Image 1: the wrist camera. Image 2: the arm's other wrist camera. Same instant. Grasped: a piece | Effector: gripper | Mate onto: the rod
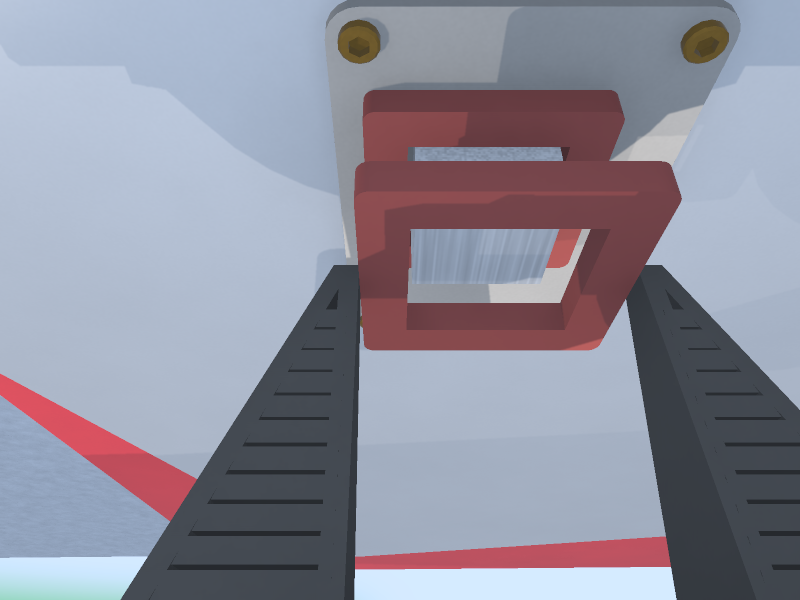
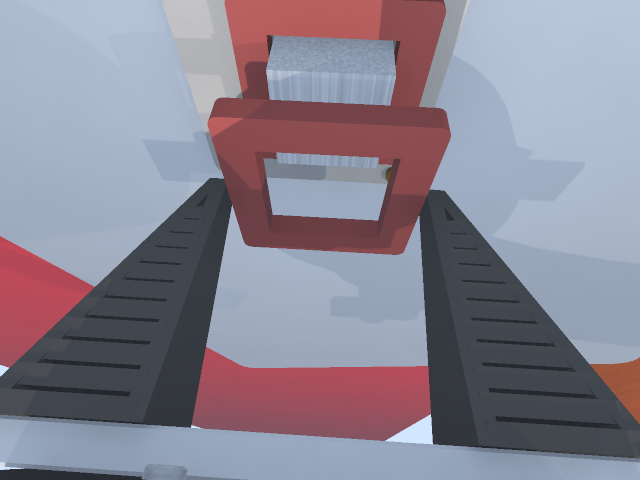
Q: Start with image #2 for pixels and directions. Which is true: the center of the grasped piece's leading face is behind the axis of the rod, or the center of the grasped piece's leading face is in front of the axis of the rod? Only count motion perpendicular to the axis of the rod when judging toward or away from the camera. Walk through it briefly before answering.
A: Image #2: leading end at (326, 182), rod at (328, 125)
Image #1: leading end at (493, 256), rod at (483, 244)
Let g be the gap along the axis, d the offset away from image #2's camera, and s the offset to the right in image #2
s ≈ 0.4 mm
In image #2 it looks 12.8 mm out along the axis: 0.64 g + 0.77 d = 12.8
In image #1 it looks 2.1 mm out along the axis: 0.79 g - 0.6 d - 0.12 s = 2.1
Solving: g = 9.4 mm, d = 8.8 mm
Answer: Behind

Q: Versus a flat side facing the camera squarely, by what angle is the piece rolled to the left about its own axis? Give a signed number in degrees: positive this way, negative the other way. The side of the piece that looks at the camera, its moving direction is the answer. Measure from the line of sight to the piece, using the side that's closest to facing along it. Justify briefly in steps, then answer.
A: Across its leading end, its midline runs from (234, 177) to (420, 186)
Square to the camera, that would run from (234, 176) to (419, 187)
So it's rolled about 1° to the left
Answer: 1

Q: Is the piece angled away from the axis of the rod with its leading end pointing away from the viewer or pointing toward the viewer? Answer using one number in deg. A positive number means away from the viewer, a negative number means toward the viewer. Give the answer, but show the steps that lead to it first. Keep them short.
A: Leading end at (326, 182)
10 mm back along its center line: (324, 215)
If it were straight, that would be at (324, 215)
The difference has a component of 0.0 px toward the viewer
At about 2.68 px/mm, that's 0.0 / 2.68 = 0.0 mm
Its back end leans asin(0.0 / 10) = 0° that way
Answer: 0
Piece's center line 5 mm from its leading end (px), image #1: (496, 281)
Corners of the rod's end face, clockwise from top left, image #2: (266, 69), (396, 75), (377, 168), (277, 163)
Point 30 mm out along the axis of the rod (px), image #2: (321, 233)
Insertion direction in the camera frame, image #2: [0.06, -0.84, 0.54]
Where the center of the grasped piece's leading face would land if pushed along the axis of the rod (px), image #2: (328, 153)
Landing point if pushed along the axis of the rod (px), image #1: (488, 213)

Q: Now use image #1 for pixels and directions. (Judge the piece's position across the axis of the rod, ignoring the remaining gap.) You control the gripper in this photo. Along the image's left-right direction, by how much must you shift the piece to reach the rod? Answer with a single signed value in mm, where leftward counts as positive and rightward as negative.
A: +1.4 mm

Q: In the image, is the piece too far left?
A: No
